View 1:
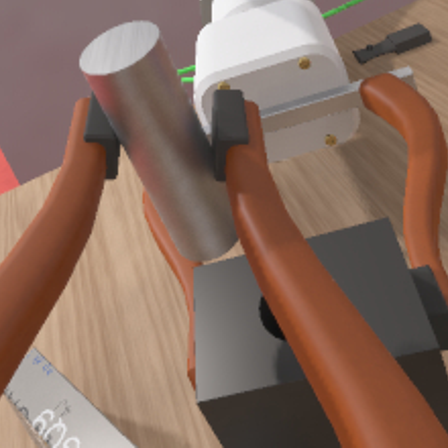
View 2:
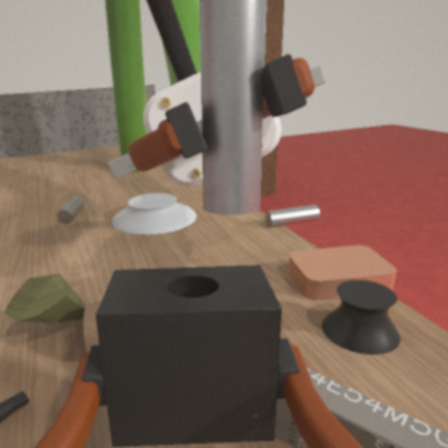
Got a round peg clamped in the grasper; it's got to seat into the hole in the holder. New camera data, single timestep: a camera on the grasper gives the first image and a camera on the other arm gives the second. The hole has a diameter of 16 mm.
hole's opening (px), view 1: (293, 304)
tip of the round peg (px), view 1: (208, 228)
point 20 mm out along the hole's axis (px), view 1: (267, 245)
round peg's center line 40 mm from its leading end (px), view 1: (137, 84)
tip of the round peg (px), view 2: (231, 207)
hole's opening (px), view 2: (193, 286)
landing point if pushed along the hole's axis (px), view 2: (230, 289)
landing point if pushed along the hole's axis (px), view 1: (244, 301)
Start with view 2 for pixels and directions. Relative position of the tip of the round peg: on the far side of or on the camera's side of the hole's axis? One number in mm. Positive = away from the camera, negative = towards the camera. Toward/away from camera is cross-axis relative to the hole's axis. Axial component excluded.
-2.8
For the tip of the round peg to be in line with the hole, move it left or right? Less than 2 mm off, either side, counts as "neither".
left
